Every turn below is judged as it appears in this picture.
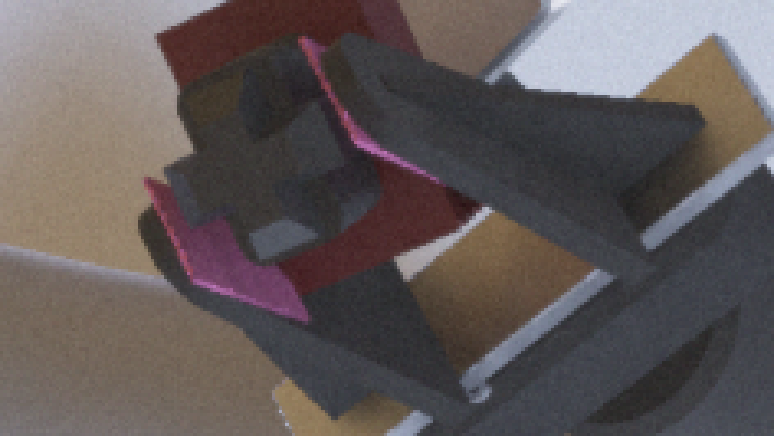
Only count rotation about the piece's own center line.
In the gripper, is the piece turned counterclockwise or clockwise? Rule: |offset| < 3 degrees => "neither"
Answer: clockwise
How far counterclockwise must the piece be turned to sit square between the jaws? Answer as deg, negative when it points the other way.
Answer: 16
